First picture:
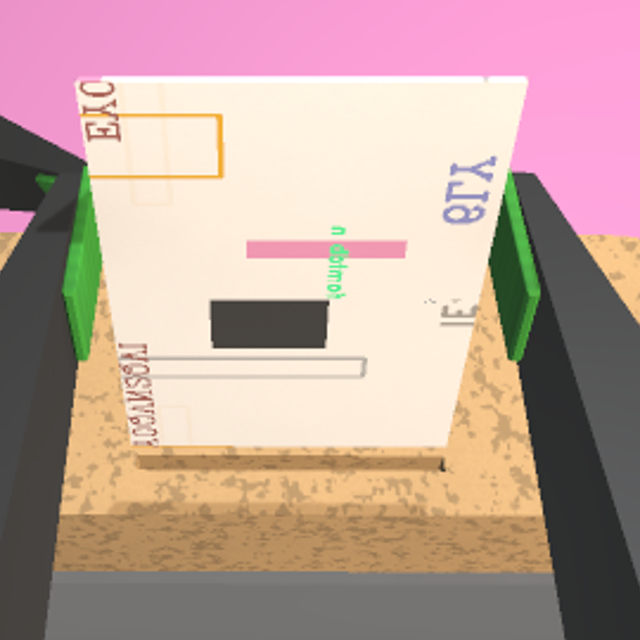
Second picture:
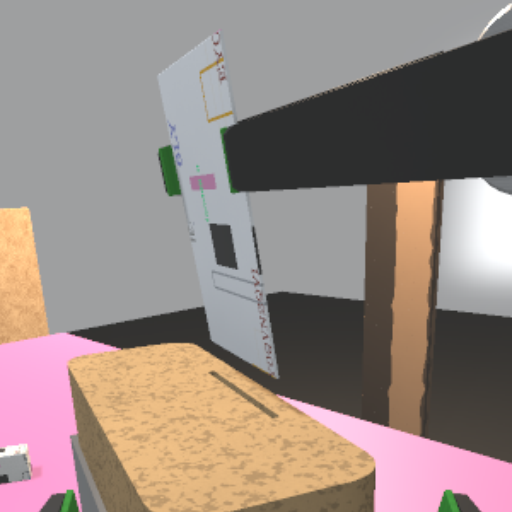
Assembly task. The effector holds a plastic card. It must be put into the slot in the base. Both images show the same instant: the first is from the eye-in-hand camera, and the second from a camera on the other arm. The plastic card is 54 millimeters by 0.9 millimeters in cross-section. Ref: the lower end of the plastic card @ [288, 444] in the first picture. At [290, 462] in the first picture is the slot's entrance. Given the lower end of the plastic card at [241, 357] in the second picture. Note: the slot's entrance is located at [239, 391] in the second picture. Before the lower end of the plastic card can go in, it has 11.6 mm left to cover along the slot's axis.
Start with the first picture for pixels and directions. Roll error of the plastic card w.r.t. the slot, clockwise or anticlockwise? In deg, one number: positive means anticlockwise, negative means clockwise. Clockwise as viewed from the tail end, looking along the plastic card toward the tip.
0
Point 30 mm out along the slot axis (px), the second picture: [234, 300]
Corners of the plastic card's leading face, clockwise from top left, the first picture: [140, 442], [437, 442], [438, 447], [139, 447]
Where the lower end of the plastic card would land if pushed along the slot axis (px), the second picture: [242, 391]
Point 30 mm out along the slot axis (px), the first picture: [296, 396]
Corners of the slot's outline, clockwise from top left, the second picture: [207, 372], [214, 371], [280, 416], [271, 418]
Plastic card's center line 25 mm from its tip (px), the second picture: [227, 281]
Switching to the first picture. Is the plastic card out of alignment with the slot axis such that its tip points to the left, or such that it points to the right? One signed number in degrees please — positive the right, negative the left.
1
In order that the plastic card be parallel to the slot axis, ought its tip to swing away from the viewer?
Yes
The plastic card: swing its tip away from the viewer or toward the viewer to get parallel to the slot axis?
Away
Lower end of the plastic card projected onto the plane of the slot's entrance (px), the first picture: [287, 468]
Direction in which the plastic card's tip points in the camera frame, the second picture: [0.18, 0.90, 0.39]
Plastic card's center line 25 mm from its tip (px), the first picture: [291, 363]
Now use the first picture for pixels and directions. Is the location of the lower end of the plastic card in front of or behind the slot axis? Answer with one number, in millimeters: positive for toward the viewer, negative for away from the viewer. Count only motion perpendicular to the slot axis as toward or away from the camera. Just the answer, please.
1.0
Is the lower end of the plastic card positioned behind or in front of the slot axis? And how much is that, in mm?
1.0 mm in front
